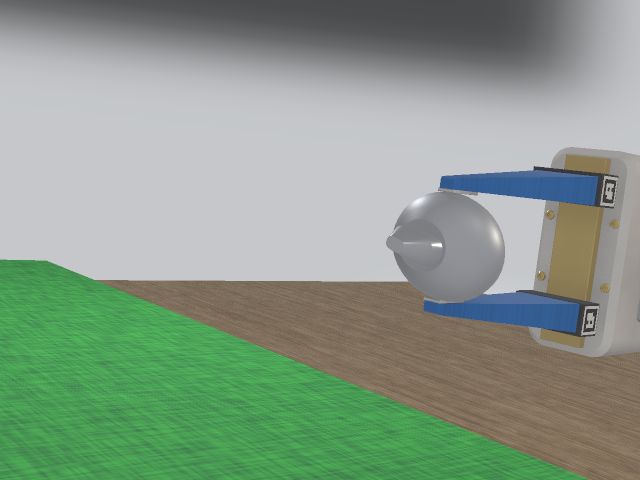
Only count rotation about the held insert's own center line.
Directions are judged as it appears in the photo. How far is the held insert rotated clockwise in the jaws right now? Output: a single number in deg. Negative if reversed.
14.5
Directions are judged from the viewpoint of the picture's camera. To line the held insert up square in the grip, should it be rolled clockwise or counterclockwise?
Counterclockwise
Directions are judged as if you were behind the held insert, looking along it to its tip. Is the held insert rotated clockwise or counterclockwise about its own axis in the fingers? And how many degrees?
14.5° counterclockwise
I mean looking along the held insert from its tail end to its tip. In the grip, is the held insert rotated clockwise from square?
No
